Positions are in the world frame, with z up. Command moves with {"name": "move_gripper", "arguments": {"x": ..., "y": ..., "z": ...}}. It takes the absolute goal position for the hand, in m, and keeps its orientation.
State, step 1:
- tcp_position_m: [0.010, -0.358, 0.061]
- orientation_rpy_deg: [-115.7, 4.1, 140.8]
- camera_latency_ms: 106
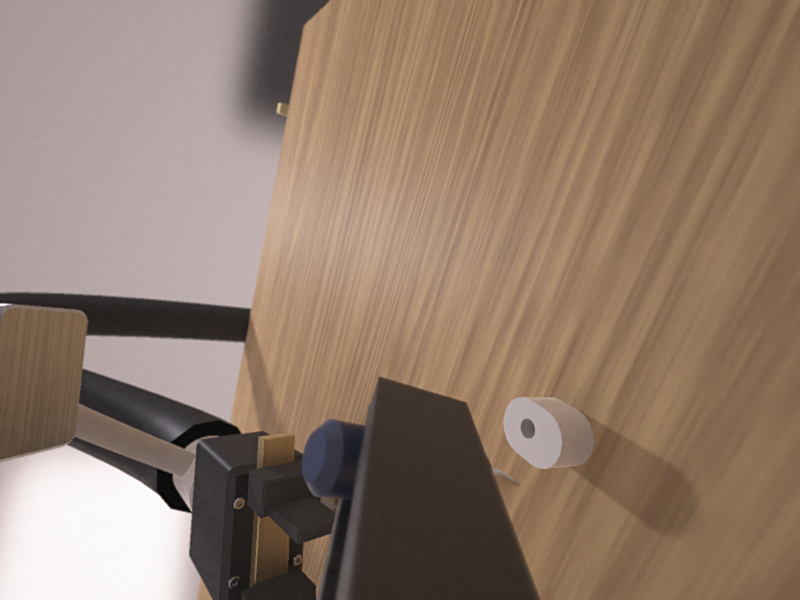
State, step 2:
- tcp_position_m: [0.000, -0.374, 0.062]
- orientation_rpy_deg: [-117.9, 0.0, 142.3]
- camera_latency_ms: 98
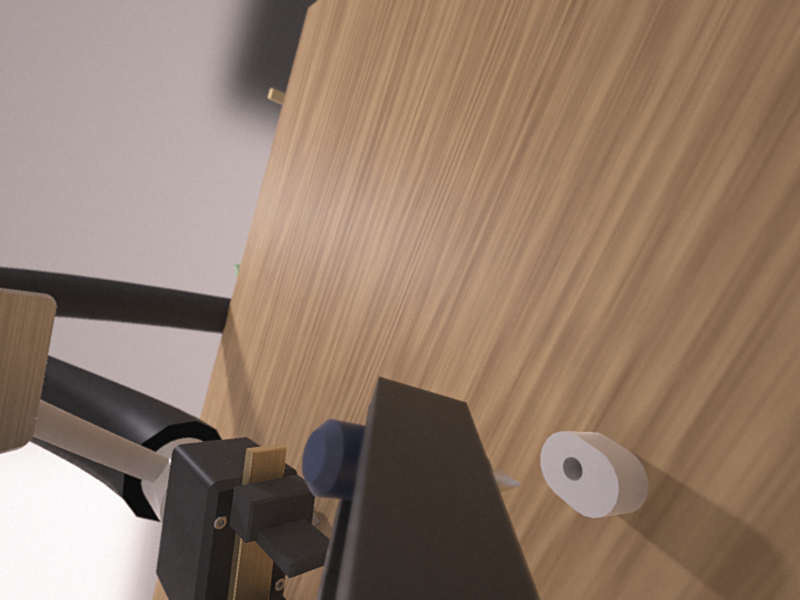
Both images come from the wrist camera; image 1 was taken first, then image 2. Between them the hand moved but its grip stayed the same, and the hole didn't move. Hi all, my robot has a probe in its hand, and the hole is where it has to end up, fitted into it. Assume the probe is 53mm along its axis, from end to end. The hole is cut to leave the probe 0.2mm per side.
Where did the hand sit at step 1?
[0.010, -0.358, 0.061]
